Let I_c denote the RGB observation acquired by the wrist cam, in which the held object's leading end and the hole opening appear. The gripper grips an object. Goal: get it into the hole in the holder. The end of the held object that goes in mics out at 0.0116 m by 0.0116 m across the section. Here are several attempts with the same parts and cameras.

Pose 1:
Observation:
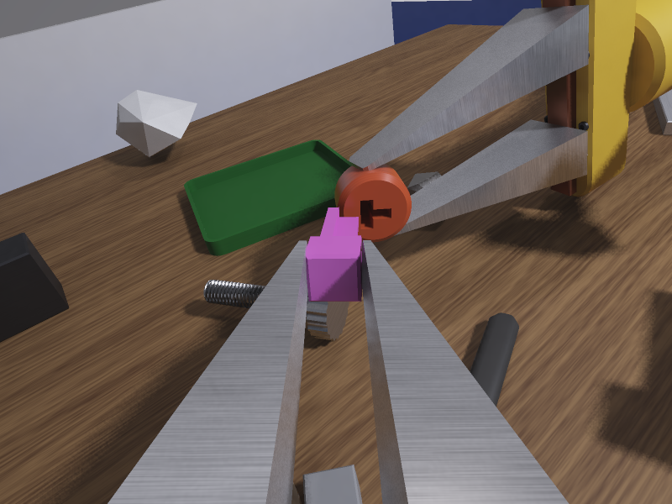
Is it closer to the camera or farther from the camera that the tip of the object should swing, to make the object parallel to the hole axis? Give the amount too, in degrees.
closer, 4°
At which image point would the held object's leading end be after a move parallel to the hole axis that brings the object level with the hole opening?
(342, 215)

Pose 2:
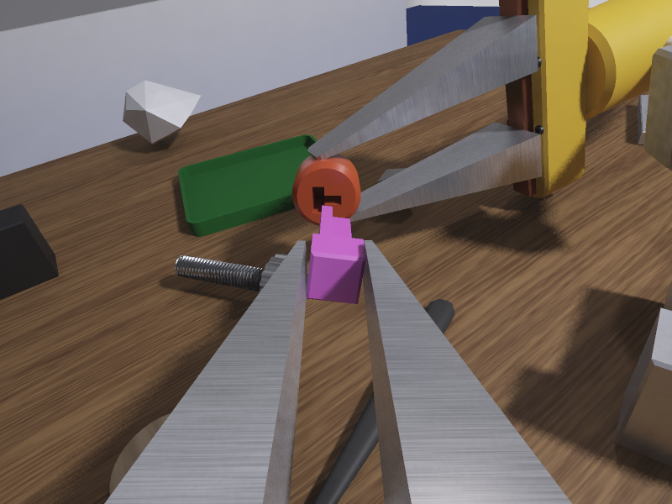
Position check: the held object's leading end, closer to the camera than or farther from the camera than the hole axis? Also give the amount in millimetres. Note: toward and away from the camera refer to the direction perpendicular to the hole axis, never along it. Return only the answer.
closer, 0.1 mm
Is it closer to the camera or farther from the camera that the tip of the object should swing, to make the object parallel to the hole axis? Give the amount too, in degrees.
closer, 2°
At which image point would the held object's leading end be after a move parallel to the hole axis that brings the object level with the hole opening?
(334, 200)

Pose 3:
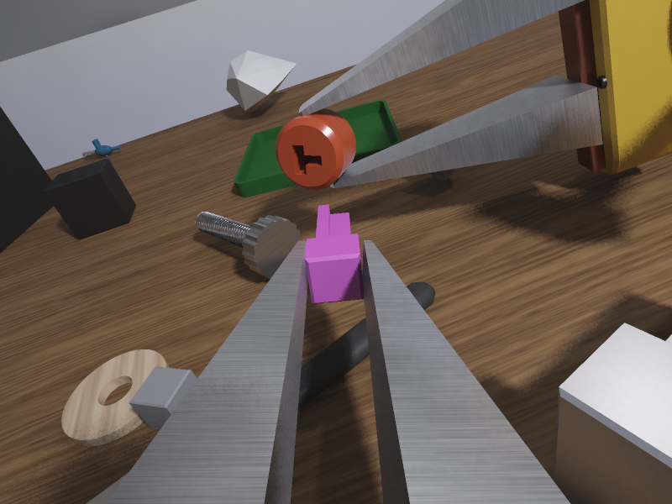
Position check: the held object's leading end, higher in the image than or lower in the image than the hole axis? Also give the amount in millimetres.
lower, 16.5 mm
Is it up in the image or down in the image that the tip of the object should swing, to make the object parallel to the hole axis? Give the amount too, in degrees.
up, 3°
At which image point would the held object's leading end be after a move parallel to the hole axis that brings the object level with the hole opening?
(346, 202)

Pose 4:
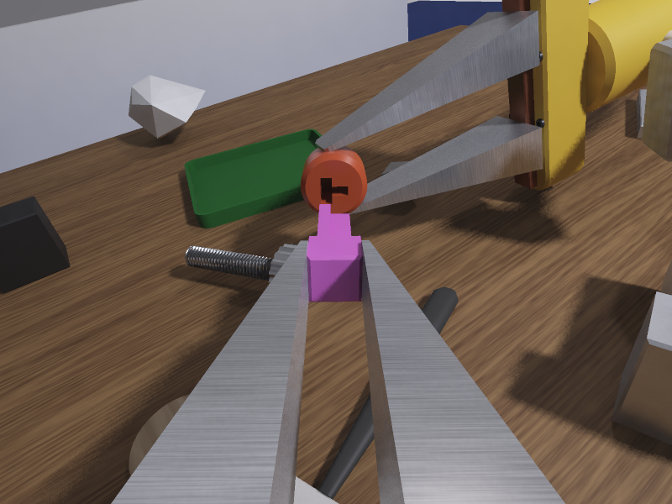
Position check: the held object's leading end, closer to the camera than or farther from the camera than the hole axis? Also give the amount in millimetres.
0.0 mm
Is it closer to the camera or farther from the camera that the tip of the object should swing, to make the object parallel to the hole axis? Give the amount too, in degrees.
0°
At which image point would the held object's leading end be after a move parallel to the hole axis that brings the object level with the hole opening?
(334, 191)

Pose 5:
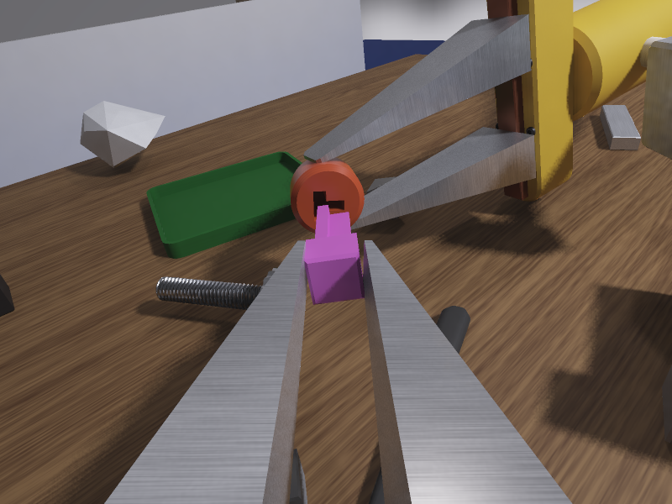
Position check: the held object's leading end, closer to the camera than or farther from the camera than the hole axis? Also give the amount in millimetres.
farther, 2.2 mm
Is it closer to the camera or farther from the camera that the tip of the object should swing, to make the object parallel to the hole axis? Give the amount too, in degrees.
farther, 2°
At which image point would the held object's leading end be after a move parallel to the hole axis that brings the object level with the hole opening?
(332, 210)

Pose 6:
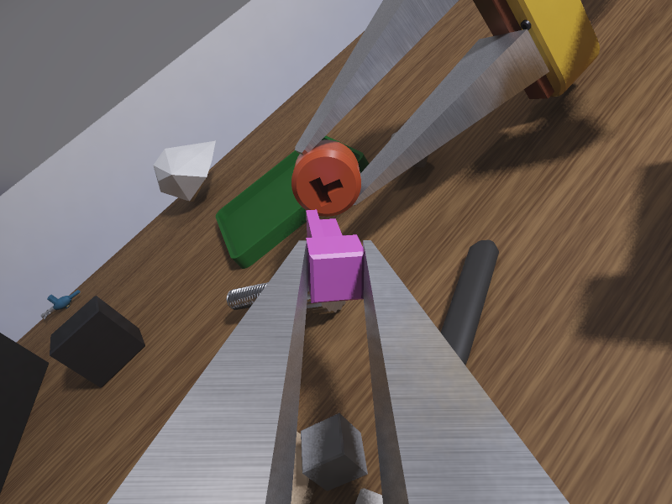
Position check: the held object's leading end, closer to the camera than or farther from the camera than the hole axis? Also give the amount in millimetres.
farther, 6.2 mm
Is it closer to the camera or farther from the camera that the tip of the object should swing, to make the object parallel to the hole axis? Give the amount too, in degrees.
closer, 4°
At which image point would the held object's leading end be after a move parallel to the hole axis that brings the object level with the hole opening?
(322, 202)

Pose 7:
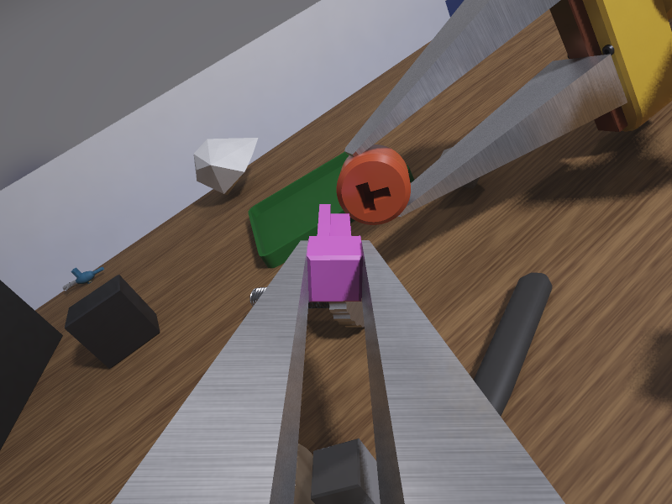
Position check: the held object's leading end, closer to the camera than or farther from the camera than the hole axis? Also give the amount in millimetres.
farther, 7.7 mm
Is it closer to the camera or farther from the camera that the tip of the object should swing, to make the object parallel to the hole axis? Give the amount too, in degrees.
farther, 1°
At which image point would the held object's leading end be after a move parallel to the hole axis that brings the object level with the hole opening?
(337, 207)

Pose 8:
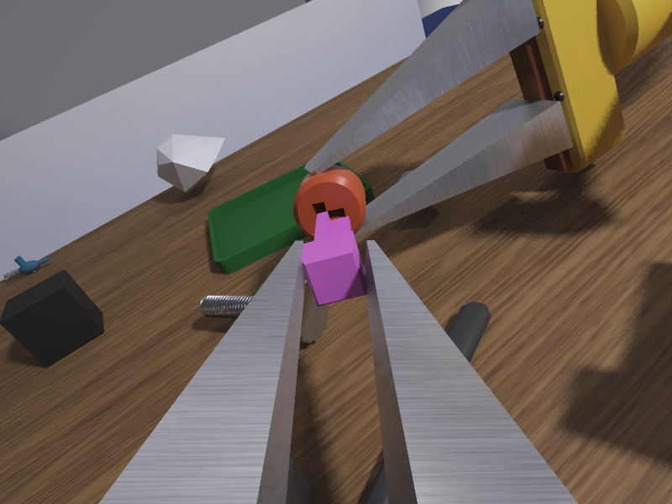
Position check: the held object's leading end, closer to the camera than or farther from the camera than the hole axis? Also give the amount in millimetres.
closer, 0.9 mm
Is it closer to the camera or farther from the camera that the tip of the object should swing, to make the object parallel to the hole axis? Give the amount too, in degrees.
closer, 1°
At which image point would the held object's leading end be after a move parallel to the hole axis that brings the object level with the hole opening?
(336, 214)
